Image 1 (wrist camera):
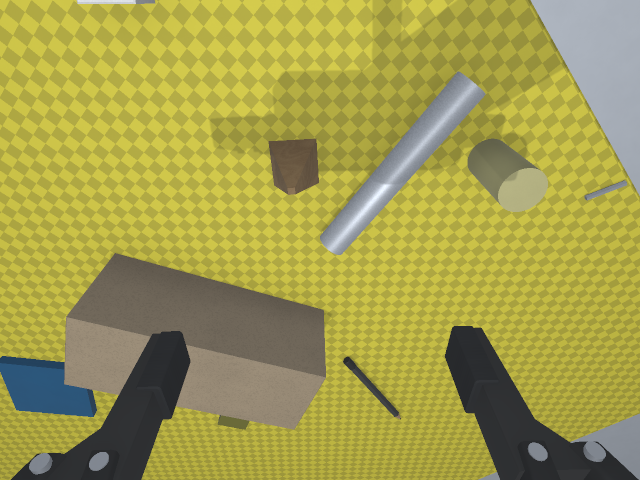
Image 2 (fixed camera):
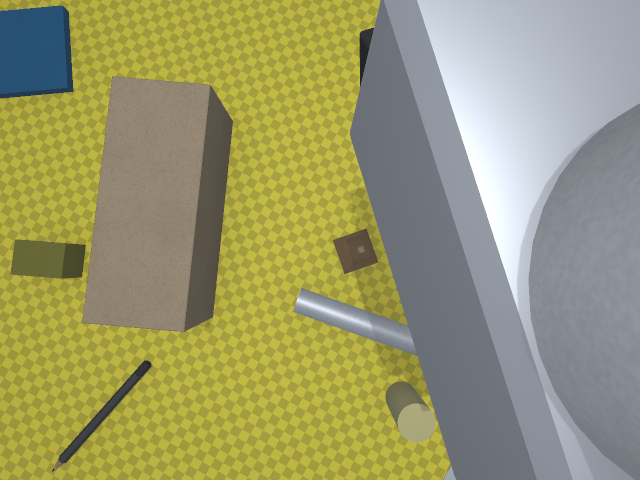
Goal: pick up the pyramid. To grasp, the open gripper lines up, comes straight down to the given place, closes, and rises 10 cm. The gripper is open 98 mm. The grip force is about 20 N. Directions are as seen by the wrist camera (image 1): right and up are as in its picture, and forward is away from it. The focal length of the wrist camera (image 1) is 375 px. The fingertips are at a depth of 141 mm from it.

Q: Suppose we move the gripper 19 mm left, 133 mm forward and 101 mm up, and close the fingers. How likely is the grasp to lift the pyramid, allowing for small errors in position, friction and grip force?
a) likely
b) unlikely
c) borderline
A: c

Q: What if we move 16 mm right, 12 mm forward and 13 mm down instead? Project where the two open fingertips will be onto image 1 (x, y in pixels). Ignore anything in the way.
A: [237, 370] and [477, 365]

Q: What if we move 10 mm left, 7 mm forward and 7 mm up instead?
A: [168, 322] and [416, 318]

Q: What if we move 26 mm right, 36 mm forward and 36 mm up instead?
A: [269, 247] and [476, 244]

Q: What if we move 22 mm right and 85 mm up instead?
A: [245, 120] and [505, 116]

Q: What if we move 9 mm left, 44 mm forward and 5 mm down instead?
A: [200, 331] and [399, 327]

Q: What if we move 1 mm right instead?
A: [188, 346] and [449, 341]

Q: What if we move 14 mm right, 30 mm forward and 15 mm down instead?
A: [240, 361] and [455, 357]

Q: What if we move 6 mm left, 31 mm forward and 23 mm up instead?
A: [198, 277] and [412, 273]
